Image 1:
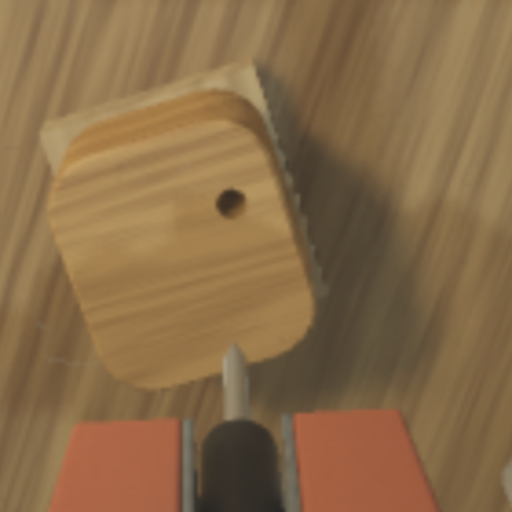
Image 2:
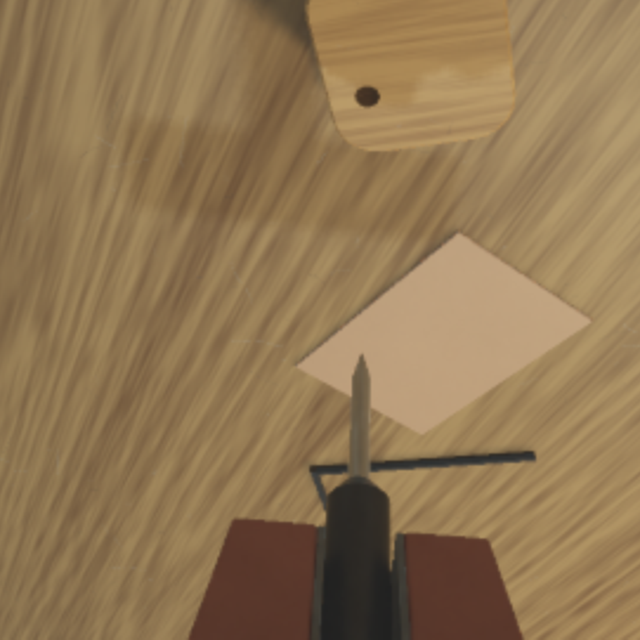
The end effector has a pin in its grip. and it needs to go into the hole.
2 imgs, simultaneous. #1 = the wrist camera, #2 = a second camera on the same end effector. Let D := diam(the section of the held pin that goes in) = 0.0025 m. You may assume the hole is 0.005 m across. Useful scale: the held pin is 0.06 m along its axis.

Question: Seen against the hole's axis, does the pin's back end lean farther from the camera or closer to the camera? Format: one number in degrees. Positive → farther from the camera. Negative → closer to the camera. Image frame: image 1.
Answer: 0
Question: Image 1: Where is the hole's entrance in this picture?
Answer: x=231, y=204
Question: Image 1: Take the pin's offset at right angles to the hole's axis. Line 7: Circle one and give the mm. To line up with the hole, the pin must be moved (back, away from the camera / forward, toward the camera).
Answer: Back, away from the camera, 6.9 mm
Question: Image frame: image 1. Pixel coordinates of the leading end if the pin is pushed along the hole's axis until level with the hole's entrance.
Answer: x=226, y=162
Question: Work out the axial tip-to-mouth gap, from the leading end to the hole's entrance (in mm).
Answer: 54.3
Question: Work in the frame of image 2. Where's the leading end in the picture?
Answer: x=361, y=354
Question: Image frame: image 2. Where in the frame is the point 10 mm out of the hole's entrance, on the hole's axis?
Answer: x=366, y=125
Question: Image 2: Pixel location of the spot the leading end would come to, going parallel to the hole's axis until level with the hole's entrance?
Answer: x=367, y=125
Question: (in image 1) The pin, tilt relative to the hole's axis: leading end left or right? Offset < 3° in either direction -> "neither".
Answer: neither
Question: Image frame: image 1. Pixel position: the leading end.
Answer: x=234, y=343
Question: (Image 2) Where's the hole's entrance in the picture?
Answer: x=367, y=96
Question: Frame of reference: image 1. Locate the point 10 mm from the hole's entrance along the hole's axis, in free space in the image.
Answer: x=233, y=230
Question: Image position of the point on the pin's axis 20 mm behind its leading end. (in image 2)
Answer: x=358, y=505
